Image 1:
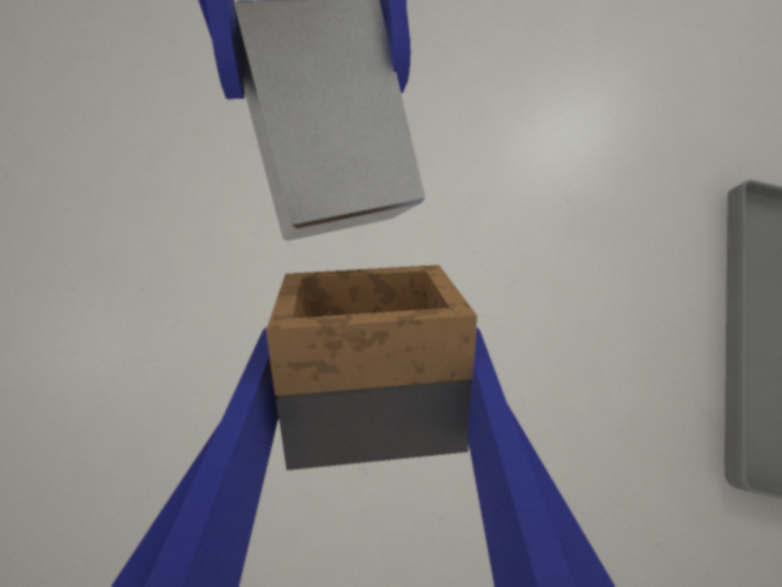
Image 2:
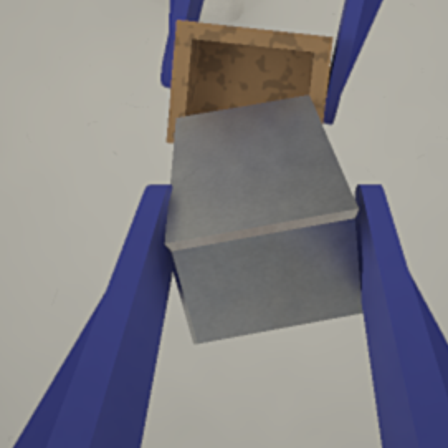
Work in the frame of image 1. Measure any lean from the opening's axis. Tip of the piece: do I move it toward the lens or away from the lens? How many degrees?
Away from the lens, 18°

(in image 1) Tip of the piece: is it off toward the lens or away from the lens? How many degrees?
Toward the lens, 18°

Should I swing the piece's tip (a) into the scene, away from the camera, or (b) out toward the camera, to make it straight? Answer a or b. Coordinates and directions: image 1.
a

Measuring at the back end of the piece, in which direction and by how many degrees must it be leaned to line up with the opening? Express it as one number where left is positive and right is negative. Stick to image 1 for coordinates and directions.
-11°

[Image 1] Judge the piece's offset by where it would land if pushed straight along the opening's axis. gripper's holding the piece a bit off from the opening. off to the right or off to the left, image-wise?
to the left

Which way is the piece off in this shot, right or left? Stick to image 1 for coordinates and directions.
It's off to the left.

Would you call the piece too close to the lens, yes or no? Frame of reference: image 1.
No

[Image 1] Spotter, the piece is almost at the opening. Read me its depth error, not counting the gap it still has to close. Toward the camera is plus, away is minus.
-10.9 mm
